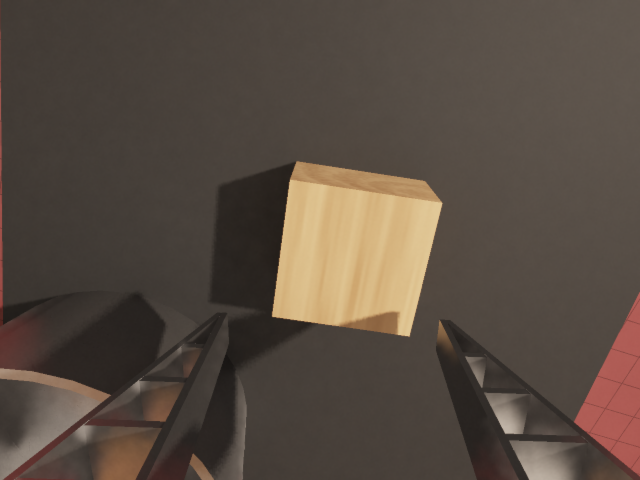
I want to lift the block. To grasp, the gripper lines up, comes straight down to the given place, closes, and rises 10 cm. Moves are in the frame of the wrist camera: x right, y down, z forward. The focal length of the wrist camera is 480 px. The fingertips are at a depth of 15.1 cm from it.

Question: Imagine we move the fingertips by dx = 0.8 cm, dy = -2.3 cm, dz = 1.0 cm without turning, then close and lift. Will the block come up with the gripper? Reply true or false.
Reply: true

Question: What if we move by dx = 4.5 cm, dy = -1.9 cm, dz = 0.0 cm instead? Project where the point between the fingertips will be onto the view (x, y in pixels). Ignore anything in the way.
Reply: (475, 272)

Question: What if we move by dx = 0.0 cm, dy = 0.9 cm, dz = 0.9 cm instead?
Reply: (331, 352)

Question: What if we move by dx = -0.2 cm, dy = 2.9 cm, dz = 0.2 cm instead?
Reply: (324, 421)
